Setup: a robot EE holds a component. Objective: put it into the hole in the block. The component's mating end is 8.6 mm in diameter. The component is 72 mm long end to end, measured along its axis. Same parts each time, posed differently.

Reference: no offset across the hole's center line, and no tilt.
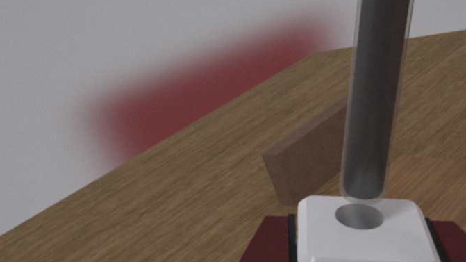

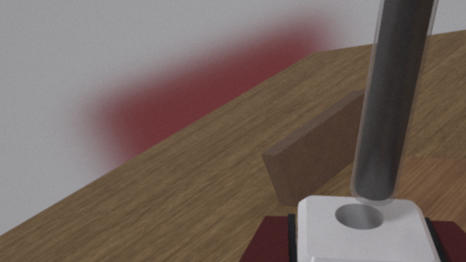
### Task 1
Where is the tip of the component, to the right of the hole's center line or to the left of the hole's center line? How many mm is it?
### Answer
Right, 2 mm
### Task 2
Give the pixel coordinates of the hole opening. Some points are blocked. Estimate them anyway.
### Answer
[359, 216]

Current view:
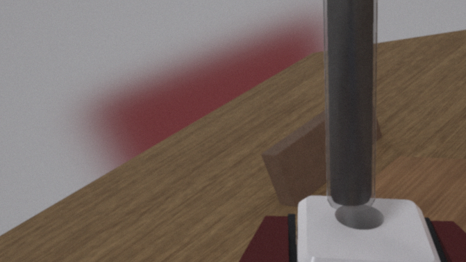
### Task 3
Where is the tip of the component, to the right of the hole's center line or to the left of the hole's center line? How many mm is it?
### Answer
Left, 2 mm
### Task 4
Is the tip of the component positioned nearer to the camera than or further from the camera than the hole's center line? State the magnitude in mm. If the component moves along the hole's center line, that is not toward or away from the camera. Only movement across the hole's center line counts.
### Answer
Nearer, 4 mm
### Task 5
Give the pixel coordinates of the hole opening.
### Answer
[359, 216]

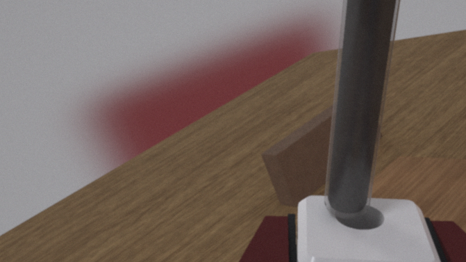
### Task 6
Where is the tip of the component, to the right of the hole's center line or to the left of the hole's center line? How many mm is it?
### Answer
Left, 3 mm
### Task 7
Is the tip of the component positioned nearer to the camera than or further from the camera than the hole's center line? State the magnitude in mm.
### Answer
0 mm
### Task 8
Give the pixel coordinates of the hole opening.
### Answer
[359, 216]

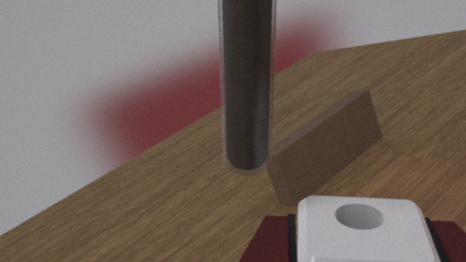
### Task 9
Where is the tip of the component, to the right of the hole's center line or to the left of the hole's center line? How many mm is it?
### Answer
Left, 21 mm
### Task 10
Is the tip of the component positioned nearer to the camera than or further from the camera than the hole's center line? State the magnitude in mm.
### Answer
Nearer, 2 mm
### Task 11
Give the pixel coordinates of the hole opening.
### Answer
[359, 216]

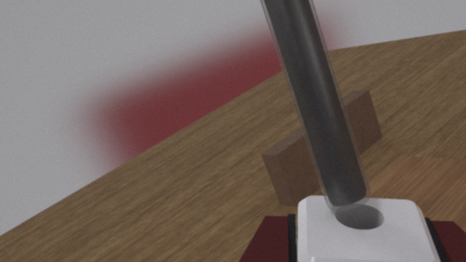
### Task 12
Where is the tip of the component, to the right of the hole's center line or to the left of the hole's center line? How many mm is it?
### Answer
Left, 2 mm
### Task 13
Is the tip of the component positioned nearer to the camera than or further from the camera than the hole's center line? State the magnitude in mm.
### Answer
0 mm
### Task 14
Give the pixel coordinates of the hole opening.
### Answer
[359, 216]

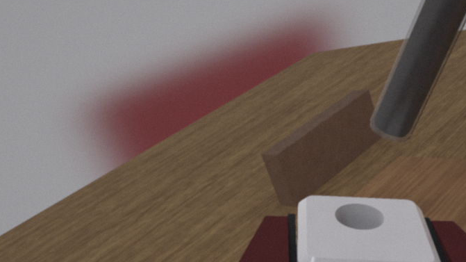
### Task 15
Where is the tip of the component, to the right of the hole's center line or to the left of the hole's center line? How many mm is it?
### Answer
Right, 3 mm
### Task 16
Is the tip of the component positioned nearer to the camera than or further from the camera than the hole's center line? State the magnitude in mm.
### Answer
Further, 12 mm
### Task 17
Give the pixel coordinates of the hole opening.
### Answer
[359, 216]

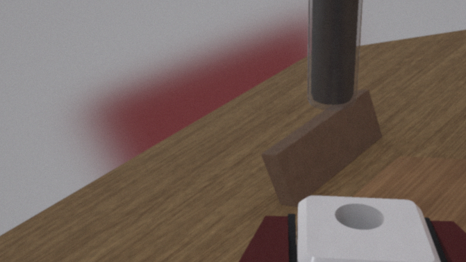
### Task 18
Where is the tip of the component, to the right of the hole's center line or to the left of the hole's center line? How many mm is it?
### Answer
Left, 7 mm
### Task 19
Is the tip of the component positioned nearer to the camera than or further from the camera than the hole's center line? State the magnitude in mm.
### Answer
Further, 1 mm
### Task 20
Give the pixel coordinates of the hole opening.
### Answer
[359, 216]
